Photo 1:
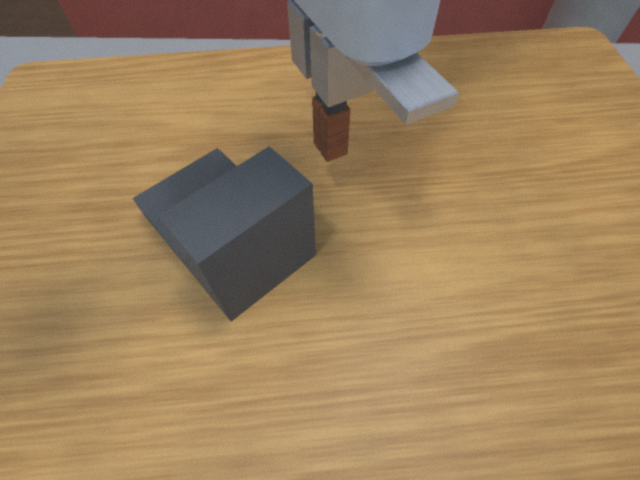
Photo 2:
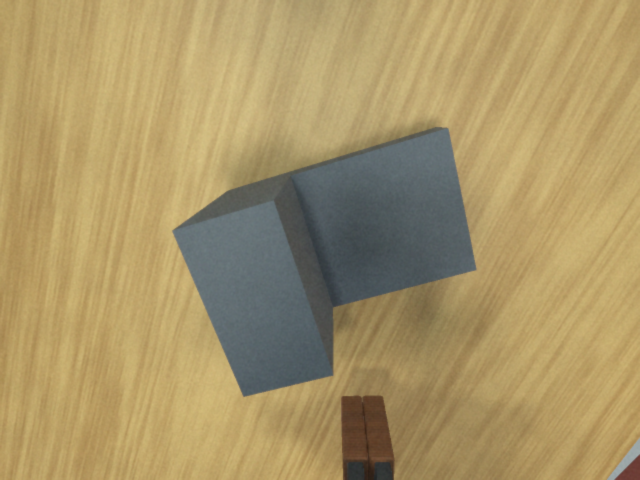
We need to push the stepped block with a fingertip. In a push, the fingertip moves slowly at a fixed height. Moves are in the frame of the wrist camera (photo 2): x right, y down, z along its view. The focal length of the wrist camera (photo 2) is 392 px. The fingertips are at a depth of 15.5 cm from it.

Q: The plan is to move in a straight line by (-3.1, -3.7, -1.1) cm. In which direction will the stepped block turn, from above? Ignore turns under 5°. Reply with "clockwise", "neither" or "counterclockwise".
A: clockwise
